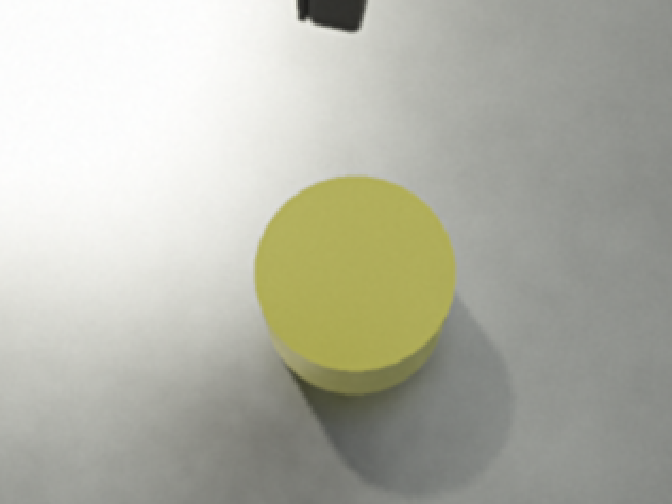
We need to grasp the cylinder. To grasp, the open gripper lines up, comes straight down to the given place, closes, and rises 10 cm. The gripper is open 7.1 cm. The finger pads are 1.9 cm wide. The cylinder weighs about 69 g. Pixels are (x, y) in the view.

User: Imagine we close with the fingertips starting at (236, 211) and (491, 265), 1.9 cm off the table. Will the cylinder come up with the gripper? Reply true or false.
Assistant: true
